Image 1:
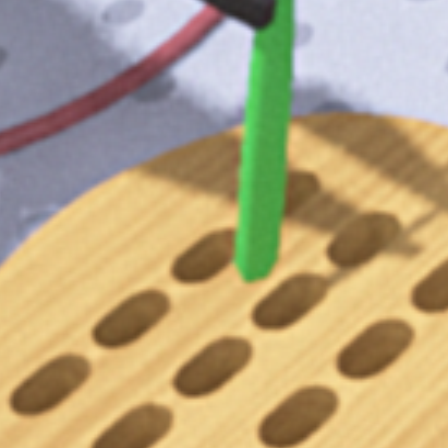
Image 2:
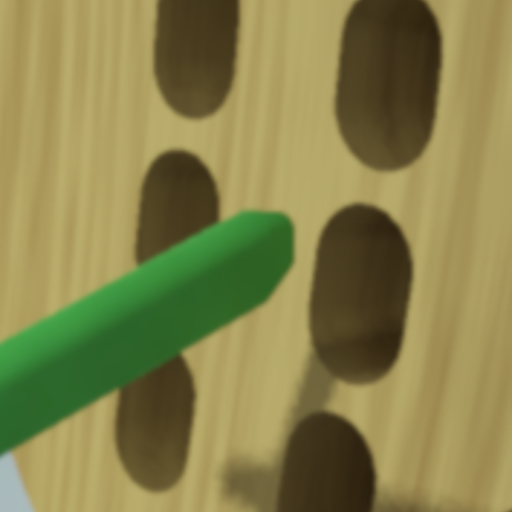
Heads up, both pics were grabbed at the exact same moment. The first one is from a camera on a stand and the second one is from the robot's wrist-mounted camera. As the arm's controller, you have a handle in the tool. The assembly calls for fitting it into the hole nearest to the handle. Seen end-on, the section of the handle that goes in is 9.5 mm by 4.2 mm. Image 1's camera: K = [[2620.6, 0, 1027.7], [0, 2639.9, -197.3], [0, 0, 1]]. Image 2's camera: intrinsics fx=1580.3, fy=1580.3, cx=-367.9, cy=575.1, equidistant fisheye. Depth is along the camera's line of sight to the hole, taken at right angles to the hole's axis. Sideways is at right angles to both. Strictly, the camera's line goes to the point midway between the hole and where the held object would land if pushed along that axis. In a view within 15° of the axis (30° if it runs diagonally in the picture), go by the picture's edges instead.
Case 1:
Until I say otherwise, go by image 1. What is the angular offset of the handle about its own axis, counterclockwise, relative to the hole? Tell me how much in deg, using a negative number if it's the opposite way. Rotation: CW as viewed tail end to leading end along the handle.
-10

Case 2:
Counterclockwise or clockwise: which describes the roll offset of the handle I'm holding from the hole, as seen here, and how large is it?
Clockwise, 10°.

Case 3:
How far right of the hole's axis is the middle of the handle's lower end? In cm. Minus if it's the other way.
-0.5

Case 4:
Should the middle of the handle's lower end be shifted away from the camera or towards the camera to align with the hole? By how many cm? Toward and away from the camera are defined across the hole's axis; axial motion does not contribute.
Away, 0.3 cm

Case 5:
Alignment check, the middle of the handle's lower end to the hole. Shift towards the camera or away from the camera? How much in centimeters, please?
Away, 0.3 cm

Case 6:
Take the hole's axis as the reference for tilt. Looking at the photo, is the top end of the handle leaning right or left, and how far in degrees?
Right, 19°

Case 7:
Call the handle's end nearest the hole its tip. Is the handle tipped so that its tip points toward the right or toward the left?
Its tip points toward the left.

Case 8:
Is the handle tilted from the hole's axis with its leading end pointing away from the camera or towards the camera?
Towards
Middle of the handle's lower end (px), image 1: [255, 278]
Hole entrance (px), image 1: [290, 301]
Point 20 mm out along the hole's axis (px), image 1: [266, 230]
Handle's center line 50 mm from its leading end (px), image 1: [272, 52]
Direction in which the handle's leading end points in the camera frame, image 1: [-0.16, 0.93, 0.32]
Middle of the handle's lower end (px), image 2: [284, 240]
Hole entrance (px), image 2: [359, 294]
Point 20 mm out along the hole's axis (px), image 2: [214, 309]
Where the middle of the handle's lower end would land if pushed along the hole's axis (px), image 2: [366, 235]
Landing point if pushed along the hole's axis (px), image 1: [269, 319]

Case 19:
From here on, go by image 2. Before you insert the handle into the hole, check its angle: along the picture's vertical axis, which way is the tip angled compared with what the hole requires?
Up

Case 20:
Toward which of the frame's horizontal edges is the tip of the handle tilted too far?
Toward the top edge

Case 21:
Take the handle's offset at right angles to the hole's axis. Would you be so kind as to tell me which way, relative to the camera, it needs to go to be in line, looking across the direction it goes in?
Away from the camera

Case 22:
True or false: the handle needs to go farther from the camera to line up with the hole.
True
